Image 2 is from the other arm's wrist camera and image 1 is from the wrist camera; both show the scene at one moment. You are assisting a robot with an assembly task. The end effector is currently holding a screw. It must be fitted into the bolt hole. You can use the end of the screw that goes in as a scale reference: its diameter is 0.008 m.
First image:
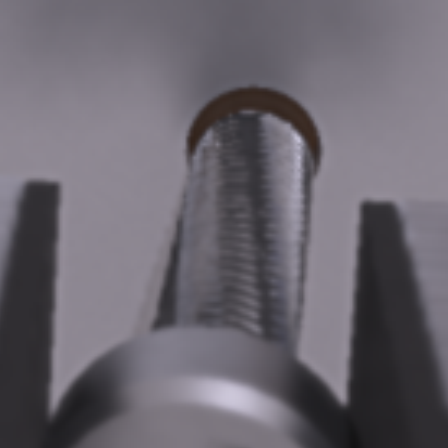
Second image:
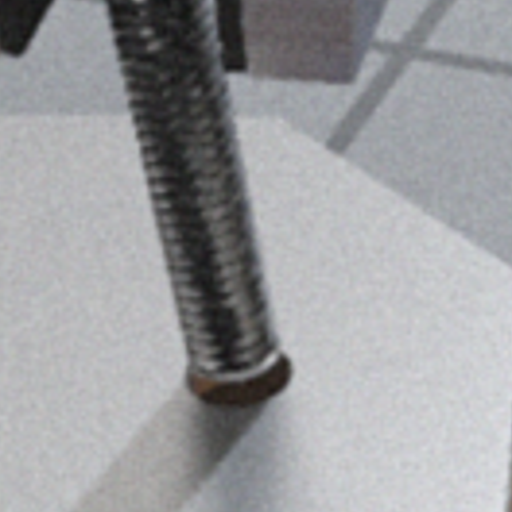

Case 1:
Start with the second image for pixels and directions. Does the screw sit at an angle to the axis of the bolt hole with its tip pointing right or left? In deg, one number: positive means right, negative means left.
4

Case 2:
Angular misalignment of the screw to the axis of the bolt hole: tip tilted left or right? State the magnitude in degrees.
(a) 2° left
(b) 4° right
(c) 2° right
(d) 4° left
b

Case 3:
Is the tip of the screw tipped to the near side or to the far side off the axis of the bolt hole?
Near side
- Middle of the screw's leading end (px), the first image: [253, 166]
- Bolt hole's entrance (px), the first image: [253, 151]
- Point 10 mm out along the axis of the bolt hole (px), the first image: [257, 207]
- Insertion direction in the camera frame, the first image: [0.05, -0.19, 0.98]
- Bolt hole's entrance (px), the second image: [239, 373]
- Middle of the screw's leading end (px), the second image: [234, 354]
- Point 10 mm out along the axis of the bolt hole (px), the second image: [227, 276]
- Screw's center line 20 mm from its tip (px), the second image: [190, 150]
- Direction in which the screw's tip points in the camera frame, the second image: [0.10, 0.78, 0.62]
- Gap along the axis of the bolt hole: 2.2 mm
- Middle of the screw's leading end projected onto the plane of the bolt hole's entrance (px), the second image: [237, 375]
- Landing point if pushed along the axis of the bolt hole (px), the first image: [252, 154]
